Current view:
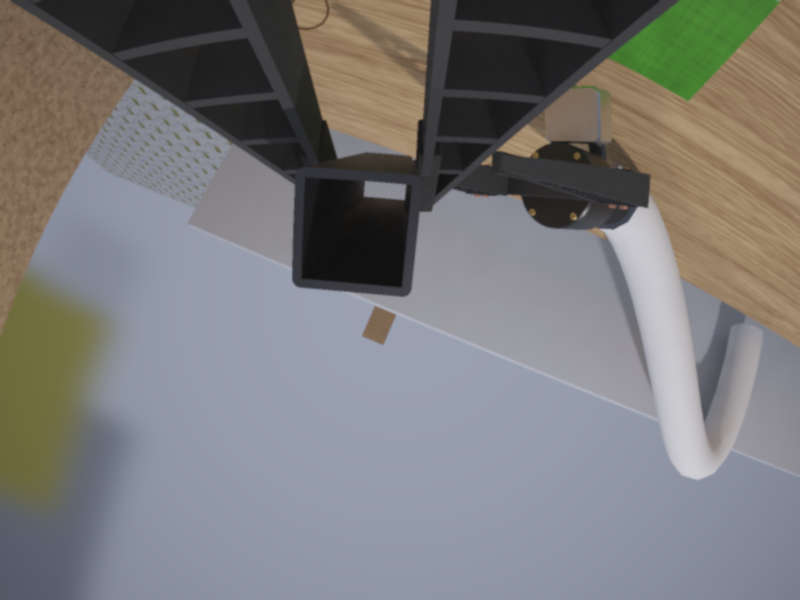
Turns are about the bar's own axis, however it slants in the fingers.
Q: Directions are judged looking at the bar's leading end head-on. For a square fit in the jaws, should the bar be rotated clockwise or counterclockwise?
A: clockwise
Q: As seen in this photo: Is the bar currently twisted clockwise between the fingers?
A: yes
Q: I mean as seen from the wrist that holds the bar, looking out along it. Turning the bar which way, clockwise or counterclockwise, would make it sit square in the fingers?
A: counterclockwise
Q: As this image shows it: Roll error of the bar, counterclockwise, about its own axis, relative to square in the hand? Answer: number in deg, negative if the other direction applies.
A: -5
